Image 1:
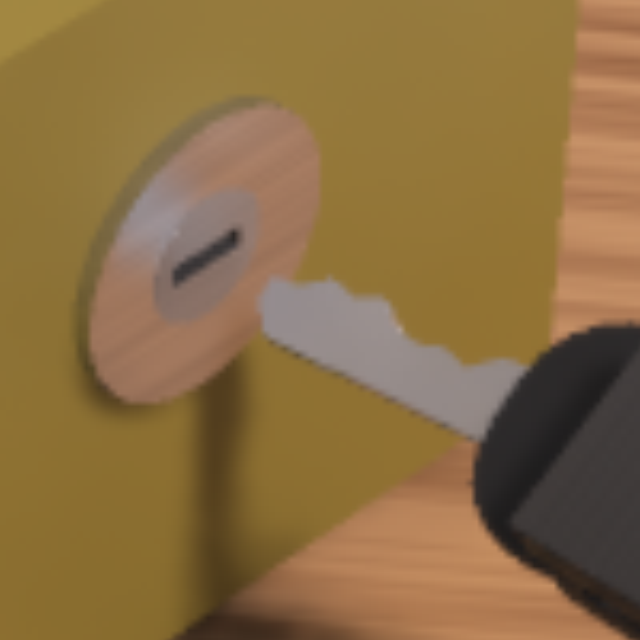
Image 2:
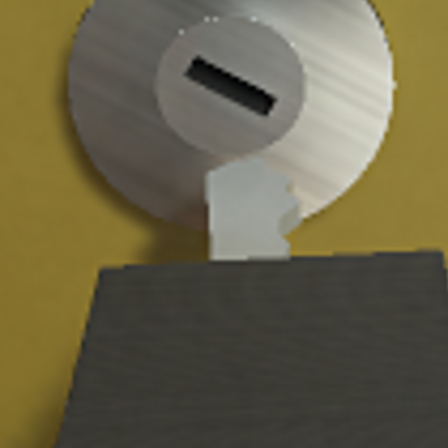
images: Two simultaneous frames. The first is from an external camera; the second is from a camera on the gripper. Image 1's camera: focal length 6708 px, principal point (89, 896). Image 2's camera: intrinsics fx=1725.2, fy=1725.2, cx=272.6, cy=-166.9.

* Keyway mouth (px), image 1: (207, 256)
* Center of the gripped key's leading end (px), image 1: (270, 291)
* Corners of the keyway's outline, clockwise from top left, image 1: (174, 267), (240, 224), (239, 245), (173, 287)
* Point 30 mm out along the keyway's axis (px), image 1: (441, 405)
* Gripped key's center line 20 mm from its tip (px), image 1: (425, 366)
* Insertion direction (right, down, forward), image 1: [-0.71, -0.50, 0.49]
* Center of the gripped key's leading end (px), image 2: (250, 168)
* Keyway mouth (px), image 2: (230, 86)
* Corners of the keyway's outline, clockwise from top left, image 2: (195, 55), (277, 97), (265, 118), (183, 76)
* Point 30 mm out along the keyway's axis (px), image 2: (220, 241)
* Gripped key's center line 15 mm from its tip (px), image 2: (258, 227)
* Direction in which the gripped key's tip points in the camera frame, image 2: [-0.06, -0.15, 0.99]
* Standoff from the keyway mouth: 3.8 mm
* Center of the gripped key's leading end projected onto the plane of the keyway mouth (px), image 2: (250, 151)
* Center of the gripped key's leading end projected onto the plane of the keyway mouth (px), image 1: (241, 273)
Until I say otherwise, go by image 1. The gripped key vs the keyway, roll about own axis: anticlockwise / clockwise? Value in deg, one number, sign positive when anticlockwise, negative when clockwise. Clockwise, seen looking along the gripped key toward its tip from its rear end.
33
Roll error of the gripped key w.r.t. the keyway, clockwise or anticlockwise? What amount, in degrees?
33 degrees anticlockwise
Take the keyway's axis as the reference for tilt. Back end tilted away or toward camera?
toward
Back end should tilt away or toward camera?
away
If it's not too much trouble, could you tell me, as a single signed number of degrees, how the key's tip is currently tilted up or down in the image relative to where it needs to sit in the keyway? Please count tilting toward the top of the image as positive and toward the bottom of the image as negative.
-5°
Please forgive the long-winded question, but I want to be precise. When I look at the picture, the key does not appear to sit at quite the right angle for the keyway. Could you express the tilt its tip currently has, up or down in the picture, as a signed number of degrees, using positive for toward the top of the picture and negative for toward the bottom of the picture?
-5°
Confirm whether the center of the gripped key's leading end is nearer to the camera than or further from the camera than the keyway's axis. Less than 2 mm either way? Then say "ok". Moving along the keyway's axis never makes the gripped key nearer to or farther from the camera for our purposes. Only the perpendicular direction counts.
Further
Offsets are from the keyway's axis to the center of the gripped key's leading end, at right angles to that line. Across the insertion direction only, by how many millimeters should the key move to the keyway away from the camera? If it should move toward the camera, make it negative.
-7.0 mm
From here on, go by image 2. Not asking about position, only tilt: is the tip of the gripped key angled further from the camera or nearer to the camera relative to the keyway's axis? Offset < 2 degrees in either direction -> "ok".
Further
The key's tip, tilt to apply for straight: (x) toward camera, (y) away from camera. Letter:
x
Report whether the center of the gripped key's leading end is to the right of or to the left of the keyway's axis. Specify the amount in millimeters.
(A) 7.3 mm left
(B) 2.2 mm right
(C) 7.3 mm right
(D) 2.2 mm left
B
